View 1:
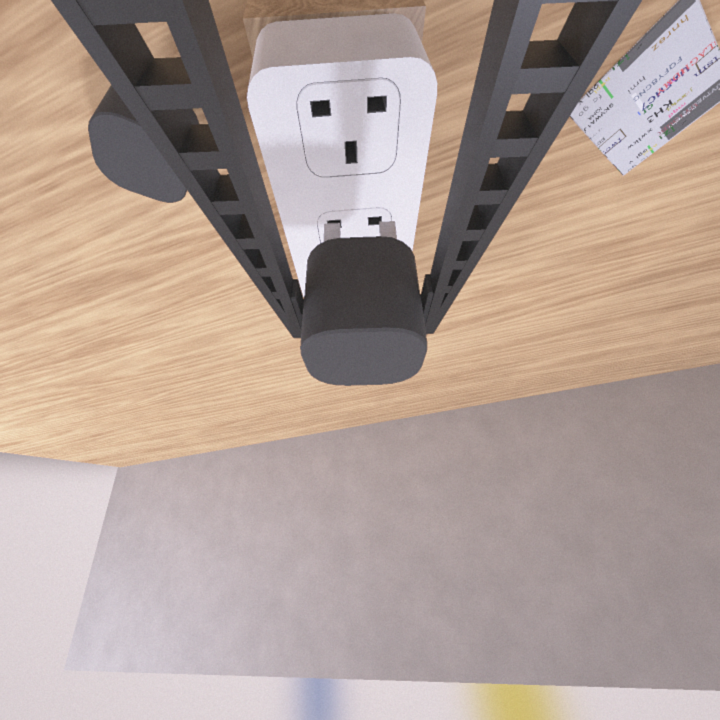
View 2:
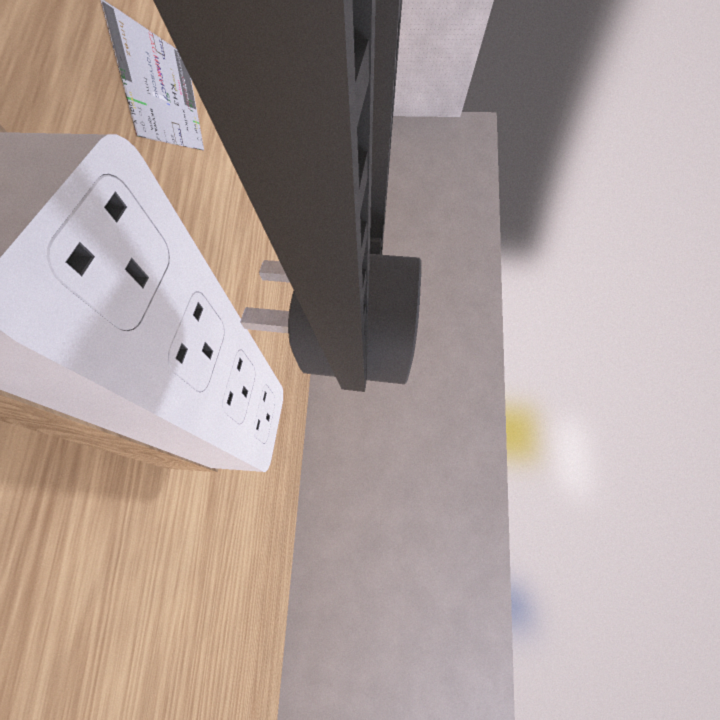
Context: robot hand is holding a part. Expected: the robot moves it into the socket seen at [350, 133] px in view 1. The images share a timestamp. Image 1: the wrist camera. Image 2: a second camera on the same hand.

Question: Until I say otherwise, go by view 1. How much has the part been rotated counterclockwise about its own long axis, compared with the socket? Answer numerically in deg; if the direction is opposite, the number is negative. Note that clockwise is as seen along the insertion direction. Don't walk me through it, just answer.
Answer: 0

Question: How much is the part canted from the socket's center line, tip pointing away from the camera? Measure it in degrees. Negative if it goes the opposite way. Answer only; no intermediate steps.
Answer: 1

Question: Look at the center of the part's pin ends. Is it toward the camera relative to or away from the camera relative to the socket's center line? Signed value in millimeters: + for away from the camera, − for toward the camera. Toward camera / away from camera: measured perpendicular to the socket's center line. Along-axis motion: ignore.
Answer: 24.8

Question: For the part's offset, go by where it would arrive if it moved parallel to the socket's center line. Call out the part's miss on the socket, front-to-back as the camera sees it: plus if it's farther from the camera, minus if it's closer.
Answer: +24.8 mm

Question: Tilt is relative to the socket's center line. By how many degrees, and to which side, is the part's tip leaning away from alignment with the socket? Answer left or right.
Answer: 3 degrees, right

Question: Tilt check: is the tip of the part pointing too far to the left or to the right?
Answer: right
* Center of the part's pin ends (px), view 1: [360, 244]
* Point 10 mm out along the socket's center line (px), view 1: [352, 147]
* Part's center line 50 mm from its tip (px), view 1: [363, 343]
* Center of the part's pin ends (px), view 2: [261, 309]
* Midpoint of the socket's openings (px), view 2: [122, 256]
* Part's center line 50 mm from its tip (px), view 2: [391, 321]
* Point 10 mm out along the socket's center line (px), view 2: [152, 257]
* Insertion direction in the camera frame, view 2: [-1.00, -0.05, 0.05]
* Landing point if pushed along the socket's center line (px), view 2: [166, 304]
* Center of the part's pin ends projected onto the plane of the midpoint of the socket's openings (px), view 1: [353, 190]
